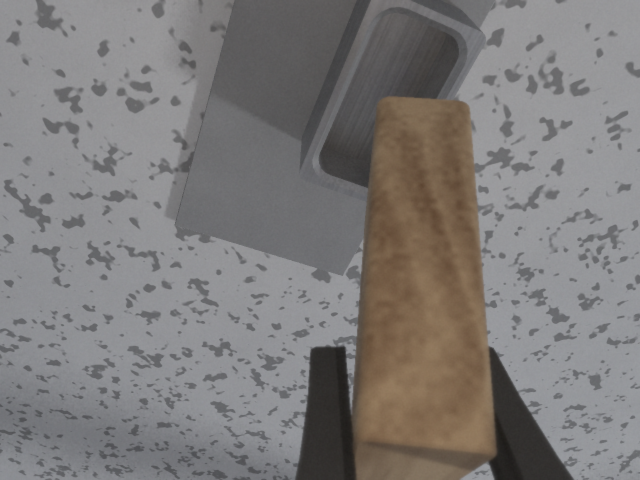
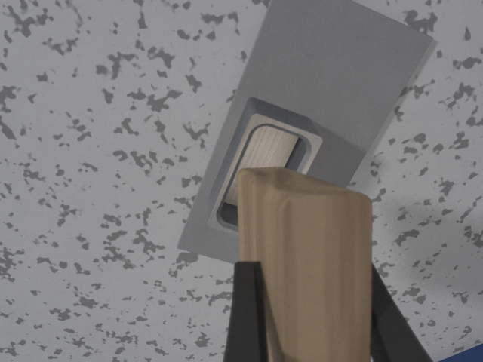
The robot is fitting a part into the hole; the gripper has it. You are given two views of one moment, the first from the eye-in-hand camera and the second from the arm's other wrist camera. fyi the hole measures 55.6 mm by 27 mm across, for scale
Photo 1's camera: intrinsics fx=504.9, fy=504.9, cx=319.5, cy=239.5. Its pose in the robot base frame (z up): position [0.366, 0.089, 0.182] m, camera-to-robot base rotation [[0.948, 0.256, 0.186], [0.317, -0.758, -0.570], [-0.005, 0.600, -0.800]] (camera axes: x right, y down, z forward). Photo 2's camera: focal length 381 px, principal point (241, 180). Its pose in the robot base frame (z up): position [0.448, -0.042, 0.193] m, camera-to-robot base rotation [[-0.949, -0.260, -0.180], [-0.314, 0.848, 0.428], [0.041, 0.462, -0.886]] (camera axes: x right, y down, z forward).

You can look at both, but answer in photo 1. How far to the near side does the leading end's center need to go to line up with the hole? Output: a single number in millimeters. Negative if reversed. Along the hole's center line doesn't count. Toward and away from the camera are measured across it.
1
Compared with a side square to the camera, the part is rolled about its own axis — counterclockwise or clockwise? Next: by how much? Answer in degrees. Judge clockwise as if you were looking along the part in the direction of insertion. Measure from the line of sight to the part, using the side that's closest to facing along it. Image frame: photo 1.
clockwise, 7°
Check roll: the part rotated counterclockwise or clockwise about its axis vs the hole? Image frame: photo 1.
counterclockwise
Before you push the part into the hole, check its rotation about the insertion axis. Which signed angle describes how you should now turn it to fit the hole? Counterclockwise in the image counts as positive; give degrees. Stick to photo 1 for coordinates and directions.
-21°
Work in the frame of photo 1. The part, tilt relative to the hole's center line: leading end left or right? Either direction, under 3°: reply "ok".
right
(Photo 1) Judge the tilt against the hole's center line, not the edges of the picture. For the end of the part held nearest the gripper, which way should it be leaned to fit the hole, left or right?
right
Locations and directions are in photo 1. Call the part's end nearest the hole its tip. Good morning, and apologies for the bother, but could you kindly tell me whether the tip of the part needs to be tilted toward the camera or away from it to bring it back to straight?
Away
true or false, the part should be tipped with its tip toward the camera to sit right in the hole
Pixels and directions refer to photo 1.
false
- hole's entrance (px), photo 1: (384, 113)
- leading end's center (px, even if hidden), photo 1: (409, 171)
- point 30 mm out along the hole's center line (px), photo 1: (395, 158)
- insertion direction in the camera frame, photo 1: [0.00, -0.60, 0.80]
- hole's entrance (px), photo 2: (262, 184)
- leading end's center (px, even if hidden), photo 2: (263, 228)
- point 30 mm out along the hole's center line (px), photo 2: (268, 218)
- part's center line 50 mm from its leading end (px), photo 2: (299, 273)
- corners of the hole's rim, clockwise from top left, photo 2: (258, 123), (312, 143), (265, 236), (216, 221)
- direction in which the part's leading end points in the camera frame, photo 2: [-0.14, -0.12, 0.98]
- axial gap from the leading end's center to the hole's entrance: 37 mm
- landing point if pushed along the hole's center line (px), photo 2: (256, 184)
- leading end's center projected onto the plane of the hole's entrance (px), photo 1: (393, 113)
